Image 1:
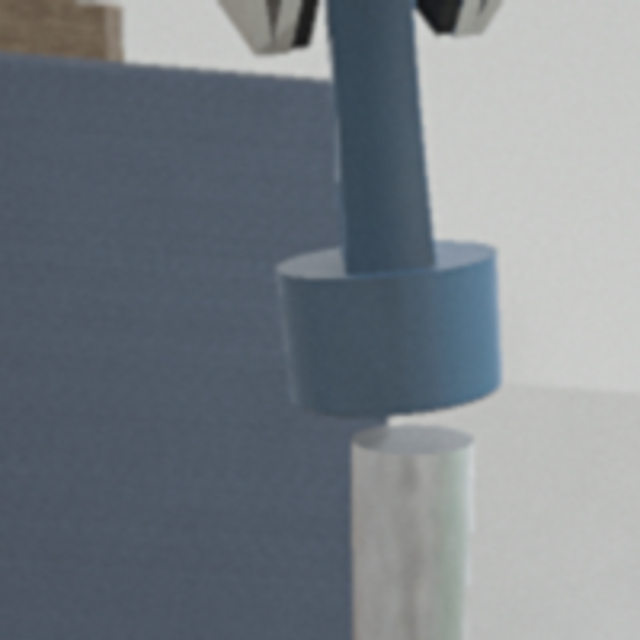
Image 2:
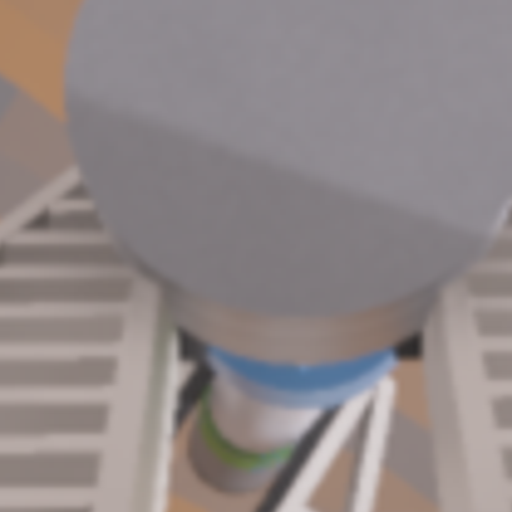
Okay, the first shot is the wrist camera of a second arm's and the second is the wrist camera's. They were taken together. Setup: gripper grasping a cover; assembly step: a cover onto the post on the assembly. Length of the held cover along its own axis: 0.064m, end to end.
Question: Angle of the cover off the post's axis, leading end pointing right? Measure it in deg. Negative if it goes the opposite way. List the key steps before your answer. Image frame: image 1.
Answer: Leading end at (396, 390)
20 mm back along its center line: (377, 146)
If it were straight, that would be at (397, 145)
The difference has a component of 19.7 px left
At about 12.03 px/mm, that's 19.7 / 12.03 = 1.6 mm
Its rear end leans asin(1.6 / 20) = 5° that way, so its leading end points right
So: 5

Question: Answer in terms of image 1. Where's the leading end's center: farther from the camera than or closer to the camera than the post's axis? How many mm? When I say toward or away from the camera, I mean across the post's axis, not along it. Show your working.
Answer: Leading end at (396, 390), post at (412, 439)
Gap along the axis ≈ 3.6 mm
Pushed straight on, it lands at (396, 430)
Its miss has a component of 8.4 px farther from the camera
Scale that way ≈ 2.7 px/mm
Offset = 8.4 / 2.7 = 3.1 mm
So: 3.1 mm farther
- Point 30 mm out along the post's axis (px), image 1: (415, 57)
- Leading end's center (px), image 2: (303, 297)
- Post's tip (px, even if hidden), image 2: (294, 343)
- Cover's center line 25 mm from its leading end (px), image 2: (303, 234)
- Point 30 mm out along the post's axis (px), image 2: (326, 287)
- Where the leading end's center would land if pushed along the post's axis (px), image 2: (300, 303)

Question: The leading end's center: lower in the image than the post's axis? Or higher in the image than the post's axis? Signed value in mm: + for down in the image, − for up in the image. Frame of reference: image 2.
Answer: -3.4

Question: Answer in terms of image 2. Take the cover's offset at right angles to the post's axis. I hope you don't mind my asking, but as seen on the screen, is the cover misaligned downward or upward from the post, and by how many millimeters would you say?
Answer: Upward, 3.4 mm
